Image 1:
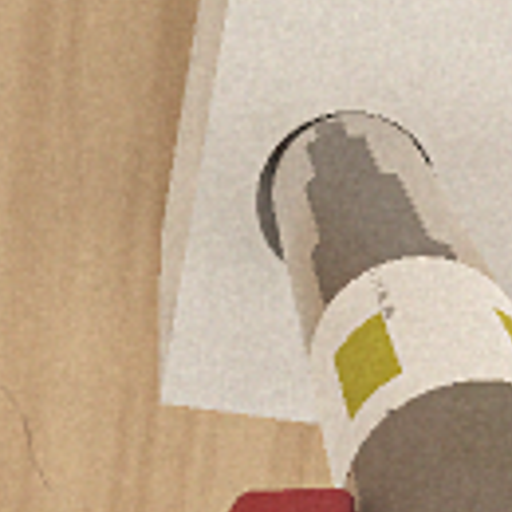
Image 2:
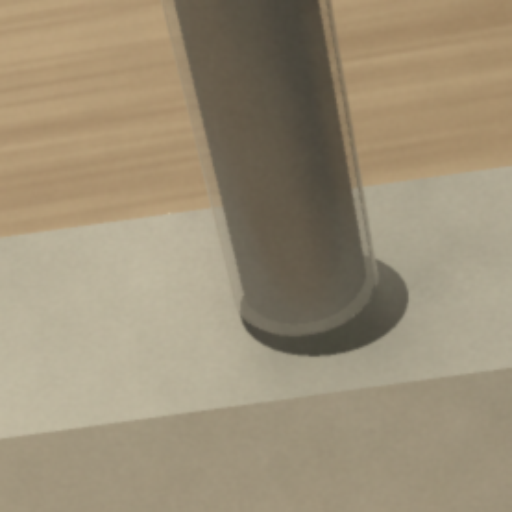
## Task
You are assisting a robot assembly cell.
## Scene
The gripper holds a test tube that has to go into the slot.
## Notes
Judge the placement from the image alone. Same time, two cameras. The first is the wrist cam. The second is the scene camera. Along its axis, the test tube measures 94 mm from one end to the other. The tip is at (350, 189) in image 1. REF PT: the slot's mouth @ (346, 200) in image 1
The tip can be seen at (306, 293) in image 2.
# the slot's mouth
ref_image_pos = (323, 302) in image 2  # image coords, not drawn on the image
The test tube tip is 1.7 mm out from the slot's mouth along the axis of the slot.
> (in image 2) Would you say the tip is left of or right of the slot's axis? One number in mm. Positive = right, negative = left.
-1.8
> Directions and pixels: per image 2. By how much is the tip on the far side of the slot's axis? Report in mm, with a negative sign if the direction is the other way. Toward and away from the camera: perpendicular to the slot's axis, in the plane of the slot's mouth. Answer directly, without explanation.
-0.2
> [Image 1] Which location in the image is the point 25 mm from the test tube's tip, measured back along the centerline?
(380, 267)
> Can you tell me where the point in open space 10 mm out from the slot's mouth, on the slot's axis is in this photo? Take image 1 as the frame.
(357, 234)
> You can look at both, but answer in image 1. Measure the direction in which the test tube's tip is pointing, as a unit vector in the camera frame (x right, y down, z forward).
[-0.07, -0.40, 0.92]
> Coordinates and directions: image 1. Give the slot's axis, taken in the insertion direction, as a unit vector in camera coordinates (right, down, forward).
[-0.07, -0.45, 0.89]
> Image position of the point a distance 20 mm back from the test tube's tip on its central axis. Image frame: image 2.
(276, 145)
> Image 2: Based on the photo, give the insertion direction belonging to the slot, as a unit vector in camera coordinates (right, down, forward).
[0.11, 0.73, 0.68]
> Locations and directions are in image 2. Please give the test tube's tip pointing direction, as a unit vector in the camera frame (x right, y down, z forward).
[0.17, 0.71, 0.68]
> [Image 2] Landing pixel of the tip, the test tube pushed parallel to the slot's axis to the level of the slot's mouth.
(308, 305)
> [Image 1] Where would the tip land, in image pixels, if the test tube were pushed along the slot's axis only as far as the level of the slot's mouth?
(348, 184)
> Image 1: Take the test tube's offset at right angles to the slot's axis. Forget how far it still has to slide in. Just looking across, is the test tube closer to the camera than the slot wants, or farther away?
closer
